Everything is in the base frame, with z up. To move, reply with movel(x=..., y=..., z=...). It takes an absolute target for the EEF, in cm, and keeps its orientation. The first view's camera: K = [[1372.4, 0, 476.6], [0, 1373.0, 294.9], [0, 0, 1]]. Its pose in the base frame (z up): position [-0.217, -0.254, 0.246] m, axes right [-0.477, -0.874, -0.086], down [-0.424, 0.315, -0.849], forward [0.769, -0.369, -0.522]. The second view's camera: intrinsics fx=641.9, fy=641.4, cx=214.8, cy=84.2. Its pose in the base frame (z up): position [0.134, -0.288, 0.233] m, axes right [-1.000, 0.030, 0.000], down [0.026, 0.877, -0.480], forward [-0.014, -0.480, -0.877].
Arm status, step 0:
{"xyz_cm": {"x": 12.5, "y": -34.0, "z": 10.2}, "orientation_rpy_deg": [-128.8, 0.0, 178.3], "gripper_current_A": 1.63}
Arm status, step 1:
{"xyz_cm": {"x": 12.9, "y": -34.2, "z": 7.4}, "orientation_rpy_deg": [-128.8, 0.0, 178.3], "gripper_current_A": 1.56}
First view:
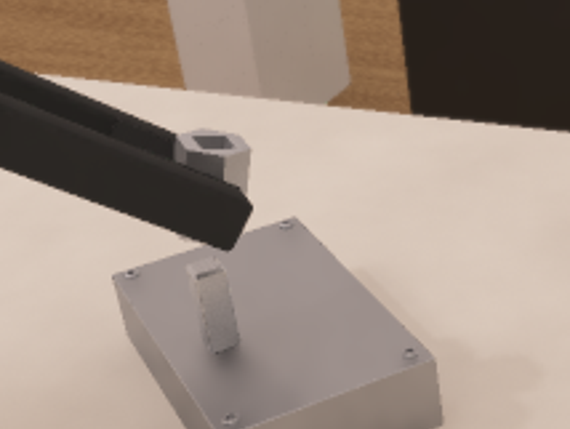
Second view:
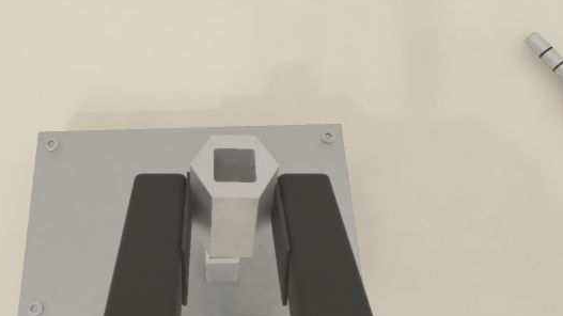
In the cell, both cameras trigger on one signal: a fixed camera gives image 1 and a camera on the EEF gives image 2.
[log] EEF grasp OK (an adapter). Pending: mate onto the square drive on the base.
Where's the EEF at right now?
{"x": 12.9, "y": -34.2, "z": 7.4}

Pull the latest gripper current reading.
1.56 A

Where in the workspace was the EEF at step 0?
{"x": 12.5, "y": -34.0, "z": 10.2}
